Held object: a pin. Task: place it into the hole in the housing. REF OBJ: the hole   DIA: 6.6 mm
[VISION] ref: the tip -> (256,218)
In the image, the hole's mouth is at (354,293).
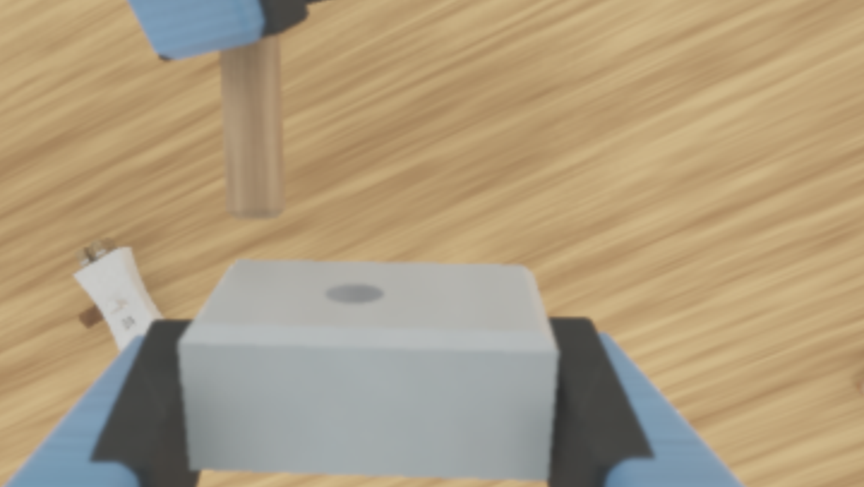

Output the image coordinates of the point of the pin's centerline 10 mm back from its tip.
(252,123)
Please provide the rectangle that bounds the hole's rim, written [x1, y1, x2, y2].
[324, 284, 384, 303]
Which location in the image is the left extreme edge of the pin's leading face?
(235,219)
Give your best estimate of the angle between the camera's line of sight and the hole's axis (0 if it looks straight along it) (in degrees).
71
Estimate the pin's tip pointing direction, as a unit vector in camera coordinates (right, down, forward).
[0.02, 0.99, 0.15]
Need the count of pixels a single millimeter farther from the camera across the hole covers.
3.0
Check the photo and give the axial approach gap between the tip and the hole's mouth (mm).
8.3
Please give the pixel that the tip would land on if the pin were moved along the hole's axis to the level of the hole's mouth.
(259,292)
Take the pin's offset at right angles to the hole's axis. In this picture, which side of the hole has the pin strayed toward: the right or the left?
It has strayed toward the left.
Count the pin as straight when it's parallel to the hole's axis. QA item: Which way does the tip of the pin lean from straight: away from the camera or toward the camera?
The tip leans 13° toward the camera.
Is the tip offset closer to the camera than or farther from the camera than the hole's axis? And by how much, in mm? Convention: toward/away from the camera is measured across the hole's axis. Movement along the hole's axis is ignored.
1.0 mm farther
